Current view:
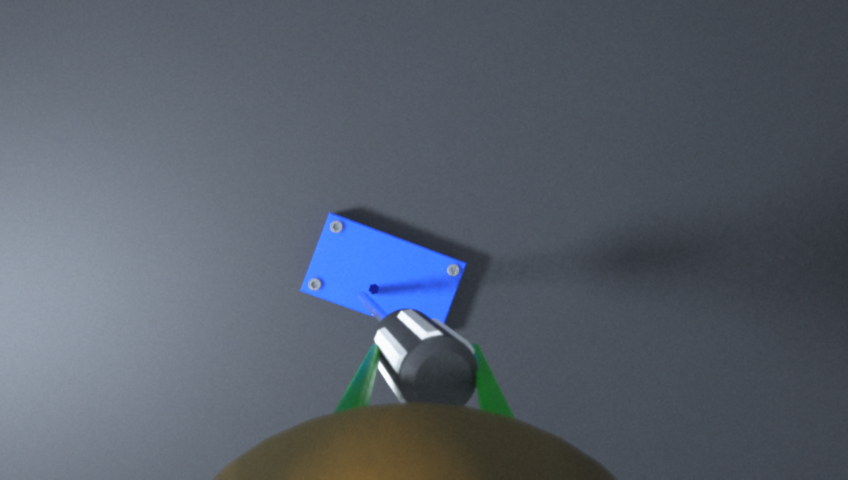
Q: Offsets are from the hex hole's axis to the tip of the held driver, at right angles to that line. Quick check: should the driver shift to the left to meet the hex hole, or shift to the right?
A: It should shift to the right.
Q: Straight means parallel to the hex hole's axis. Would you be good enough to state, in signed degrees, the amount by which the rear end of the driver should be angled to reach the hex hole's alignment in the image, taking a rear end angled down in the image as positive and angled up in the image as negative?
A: -3°
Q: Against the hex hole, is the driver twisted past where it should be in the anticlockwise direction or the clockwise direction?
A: anticlockwise
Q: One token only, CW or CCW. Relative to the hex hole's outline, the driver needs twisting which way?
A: CW
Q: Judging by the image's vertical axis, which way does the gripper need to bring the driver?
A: Up
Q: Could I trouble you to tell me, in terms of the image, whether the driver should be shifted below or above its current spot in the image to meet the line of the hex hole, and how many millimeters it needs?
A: Above, 2 mm
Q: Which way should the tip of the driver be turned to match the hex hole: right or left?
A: Right
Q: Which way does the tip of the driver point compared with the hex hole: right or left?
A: Left
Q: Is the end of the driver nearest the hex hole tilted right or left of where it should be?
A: left
